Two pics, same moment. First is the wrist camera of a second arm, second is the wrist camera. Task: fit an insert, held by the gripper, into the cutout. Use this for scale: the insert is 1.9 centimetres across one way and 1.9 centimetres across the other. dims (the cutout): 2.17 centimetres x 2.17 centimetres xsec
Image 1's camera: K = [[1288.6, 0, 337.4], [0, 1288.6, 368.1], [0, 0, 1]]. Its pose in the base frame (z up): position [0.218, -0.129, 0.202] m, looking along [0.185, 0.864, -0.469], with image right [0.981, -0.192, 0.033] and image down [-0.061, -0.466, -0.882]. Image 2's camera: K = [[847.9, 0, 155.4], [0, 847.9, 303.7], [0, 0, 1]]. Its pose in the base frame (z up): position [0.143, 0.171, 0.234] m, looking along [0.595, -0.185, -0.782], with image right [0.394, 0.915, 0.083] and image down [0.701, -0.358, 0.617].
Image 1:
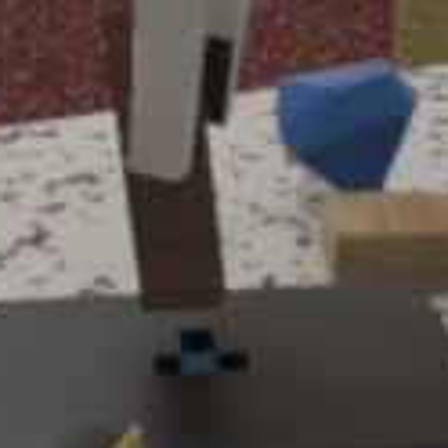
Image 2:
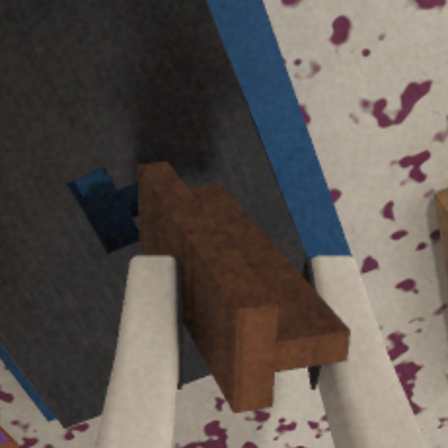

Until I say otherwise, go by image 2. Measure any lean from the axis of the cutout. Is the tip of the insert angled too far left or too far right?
Too far left

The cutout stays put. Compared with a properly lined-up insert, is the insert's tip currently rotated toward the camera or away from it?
The tip is rotated 8° away from the camera.

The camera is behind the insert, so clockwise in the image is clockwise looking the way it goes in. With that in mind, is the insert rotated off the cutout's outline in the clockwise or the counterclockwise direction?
It's rotated off in the clockwise direction.

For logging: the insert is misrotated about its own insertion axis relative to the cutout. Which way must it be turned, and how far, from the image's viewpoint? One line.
counterclockwise 24 degrees

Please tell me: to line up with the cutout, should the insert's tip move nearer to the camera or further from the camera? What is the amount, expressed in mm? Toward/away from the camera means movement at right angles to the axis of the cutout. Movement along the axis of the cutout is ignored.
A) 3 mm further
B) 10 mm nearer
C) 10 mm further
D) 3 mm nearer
A

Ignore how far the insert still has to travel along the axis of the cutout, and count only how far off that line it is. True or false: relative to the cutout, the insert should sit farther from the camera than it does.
True
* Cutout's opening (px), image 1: [200, 349]
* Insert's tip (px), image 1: [194, 300]
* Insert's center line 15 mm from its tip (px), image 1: [186, 238]
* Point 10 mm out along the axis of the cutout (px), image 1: [199, 310]
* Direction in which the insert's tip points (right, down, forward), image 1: [0.09, 0.95, 0.29]
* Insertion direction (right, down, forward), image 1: [-0.03, 0.88, 0.47]
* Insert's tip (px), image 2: [179, 199]
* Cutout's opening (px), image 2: [130, 203]
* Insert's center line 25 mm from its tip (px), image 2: [212, 244]
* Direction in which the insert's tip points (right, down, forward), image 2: [-0.24, -0.47, 0.85]
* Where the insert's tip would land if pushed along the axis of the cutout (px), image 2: [175, 183]
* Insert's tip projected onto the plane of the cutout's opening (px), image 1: [194, 327]

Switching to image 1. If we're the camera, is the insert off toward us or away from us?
away from us

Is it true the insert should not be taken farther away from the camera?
Yes
